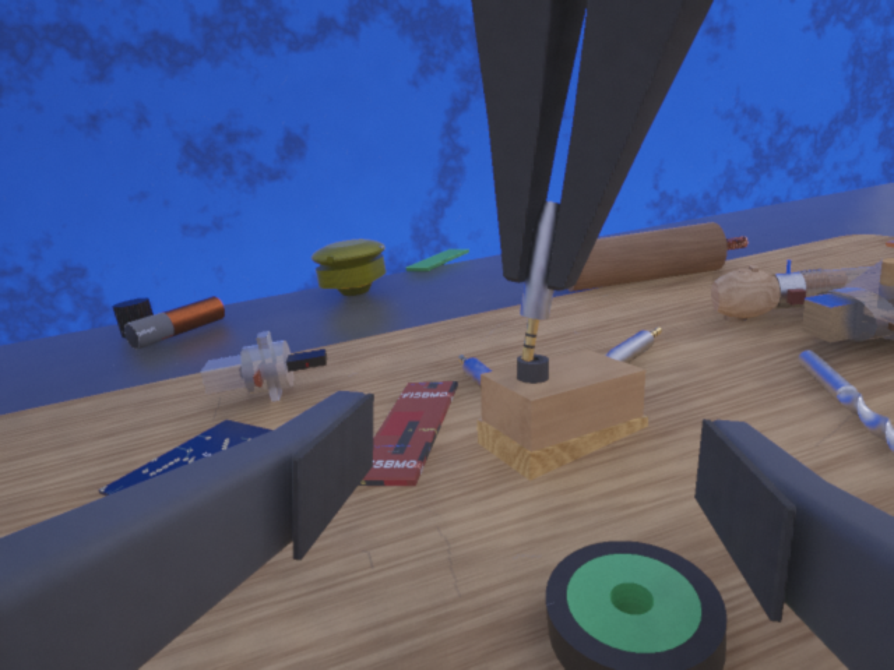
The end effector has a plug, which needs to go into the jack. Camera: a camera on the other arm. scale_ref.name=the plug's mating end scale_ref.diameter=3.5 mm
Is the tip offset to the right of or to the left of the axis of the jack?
Left
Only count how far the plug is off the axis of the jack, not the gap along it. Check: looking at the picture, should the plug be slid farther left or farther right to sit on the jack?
Farther right
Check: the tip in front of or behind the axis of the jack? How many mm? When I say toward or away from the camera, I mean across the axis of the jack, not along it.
12.9 mm in front
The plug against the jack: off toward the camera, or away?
toward the camera
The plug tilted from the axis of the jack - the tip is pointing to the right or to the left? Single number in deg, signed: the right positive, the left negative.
-9.2
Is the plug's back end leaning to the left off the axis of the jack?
No
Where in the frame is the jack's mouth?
(532, 358)
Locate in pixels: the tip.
(526, 359)
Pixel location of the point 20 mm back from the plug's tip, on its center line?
(537, 296)
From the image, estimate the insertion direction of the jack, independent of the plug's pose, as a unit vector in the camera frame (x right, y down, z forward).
[0.04, 0.96, 0.26]
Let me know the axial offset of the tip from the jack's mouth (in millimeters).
4.0
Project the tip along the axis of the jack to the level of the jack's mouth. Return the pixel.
(526, 372)
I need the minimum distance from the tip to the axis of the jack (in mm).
13.1
